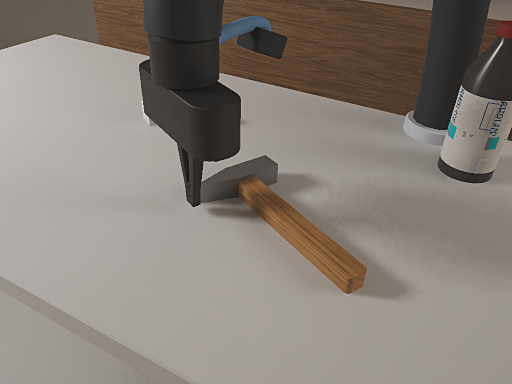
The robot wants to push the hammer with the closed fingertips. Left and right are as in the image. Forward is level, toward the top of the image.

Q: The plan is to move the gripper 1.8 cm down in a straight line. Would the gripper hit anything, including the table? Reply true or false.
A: true
